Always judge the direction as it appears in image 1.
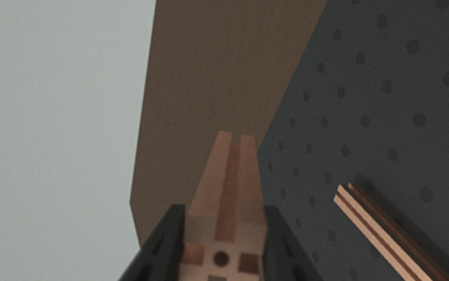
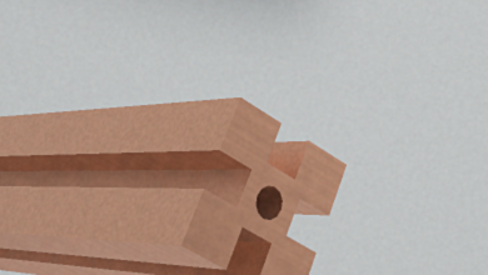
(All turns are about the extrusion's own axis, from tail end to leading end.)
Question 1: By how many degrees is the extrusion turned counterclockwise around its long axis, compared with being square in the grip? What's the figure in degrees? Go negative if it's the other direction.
-7
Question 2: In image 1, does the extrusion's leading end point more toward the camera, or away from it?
Away
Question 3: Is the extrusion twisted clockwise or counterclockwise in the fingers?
Clockwise
